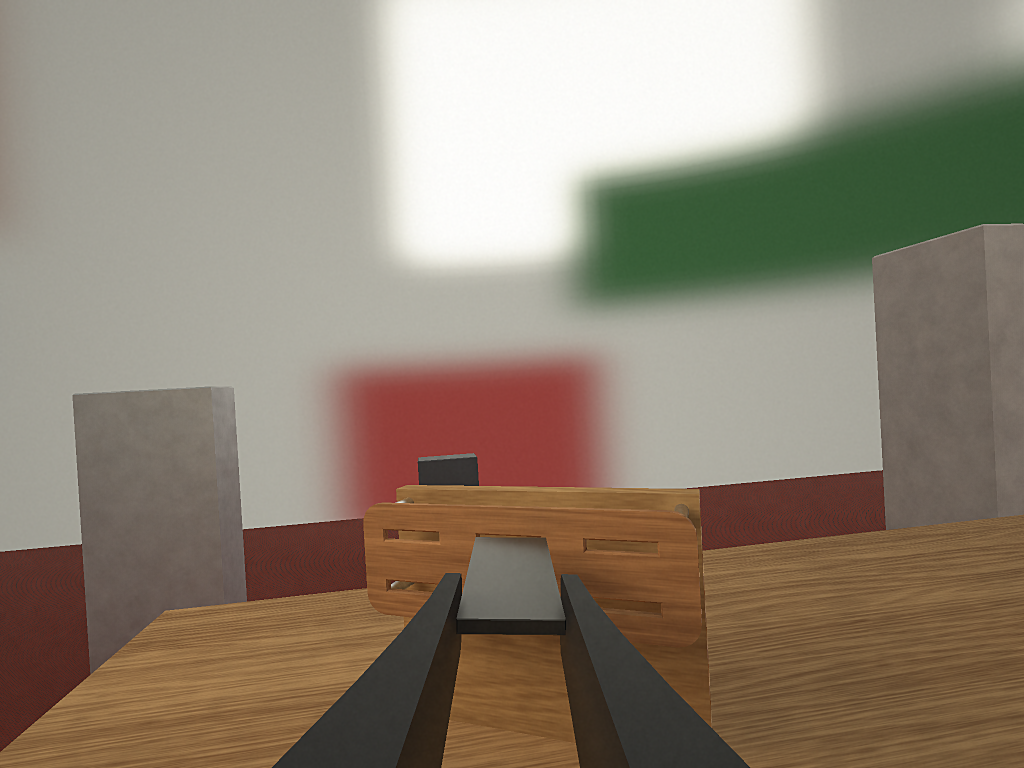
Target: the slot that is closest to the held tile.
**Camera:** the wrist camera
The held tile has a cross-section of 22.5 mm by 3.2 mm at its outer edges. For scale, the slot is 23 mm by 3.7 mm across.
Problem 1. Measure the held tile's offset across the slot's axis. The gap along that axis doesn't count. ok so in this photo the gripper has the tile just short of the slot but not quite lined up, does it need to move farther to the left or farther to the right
farther to the left
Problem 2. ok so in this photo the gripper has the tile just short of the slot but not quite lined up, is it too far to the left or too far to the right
too far to the right
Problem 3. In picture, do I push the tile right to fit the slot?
No
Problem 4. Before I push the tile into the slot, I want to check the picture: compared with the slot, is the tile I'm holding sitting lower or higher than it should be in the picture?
higher
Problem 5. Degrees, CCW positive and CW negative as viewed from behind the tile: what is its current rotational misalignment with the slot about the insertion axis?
-4°
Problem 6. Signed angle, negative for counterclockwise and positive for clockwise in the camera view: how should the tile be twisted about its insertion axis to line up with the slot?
-4°
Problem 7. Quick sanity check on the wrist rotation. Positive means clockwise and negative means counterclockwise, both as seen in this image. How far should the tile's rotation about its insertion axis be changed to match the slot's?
-4°
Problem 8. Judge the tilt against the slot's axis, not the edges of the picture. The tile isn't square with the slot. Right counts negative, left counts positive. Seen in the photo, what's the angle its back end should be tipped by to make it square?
20°
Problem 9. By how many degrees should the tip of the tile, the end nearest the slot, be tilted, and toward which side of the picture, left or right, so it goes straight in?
20° to the right
